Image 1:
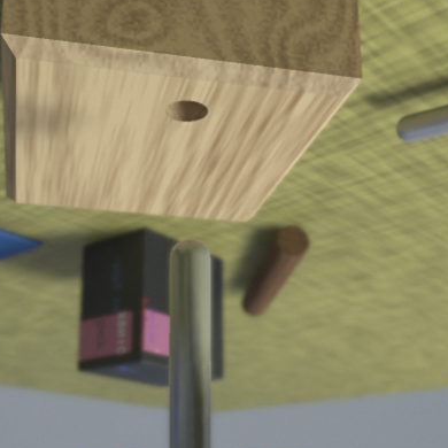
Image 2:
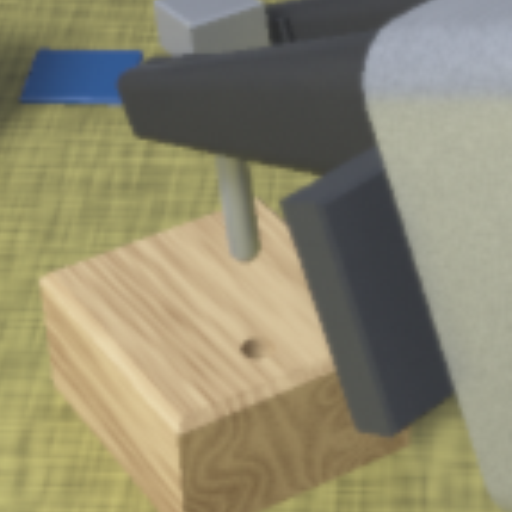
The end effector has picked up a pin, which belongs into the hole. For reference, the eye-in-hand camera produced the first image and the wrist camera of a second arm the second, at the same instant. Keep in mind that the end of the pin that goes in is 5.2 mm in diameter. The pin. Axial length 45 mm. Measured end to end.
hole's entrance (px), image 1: [186, 111]
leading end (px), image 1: [190, 239]
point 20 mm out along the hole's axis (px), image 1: [185, 254]
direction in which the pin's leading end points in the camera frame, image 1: [0.00, -0.99, 0.16]
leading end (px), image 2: [246, 260]
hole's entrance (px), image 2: [257, 348]
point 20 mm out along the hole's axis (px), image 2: [253, 249]
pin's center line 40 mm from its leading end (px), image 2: [212, 28]
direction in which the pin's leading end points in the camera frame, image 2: [0.11, 0.82, 0.56]
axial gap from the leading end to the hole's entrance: 17.6 mm
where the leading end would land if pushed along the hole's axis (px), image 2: [251, 346]
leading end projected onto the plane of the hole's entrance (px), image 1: [190, 115]
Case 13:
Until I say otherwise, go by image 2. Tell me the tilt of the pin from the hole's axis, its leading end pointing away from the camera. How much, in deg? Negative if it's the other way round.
-5
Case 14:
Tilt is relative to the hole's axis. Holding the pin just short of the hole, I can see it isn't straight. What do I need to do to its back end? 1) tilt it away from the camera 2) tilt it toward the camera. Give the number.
2
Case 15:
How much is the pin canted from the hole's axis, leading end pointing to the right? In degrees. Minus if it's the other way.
5
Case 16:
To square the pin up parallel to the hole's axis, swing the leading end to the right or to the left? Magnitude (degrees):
left, 5 degrees
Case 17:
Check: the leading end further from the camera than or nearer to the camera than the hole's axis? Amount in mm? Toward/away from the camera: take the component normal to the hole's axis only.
further, 0.4 mm
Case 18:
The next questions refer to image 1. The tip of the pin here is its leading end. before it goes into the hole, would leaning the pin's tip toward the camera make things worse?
yes
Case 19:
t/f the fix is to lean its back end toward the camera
true
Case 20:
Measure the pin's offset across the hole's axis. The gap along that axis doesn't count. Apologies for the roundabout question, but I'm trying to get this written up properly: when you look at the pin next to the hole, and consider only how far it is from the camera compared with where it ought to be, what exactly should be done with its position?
Move it closer to the camera
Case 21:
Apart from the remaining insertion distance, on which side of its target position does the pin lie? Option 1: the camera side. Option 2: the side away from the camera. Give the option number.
2
